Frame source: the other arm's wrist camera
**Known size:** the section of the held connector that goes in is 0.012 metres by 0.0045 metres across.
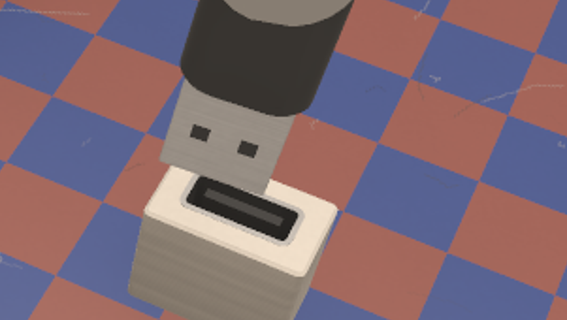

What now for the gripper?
Tilt the held connector's rear end 4° left and 5° closer to the camera, pivoting on its bottom. Roll it 8° clockwise, as seen from its rear end. Shift the held connector 0.0042 m right and 0.0053 m farther from the camera. Then slide it straight in.
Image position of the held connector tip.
(214, 167)
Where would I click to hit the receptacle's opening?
(242, 207)
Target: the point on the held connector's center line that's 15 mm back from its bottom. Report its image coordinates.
(253, 60)
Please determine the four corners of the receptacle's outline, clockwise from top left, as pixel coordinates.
(200, 173), (300, 213), (284, 242), (183, 202)
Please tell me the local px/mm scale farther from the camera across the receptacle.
6.3
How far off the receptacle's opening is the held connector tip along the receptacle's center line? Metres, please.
0.0109 m
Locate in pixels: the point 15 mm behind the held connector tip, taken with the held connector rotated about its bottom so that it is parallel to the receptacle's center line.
(240, 66)
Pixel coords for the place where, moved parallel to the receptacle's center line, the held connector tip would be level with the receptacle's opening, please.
(197, 231)
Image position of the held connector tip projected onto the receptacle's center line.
(260, 142)
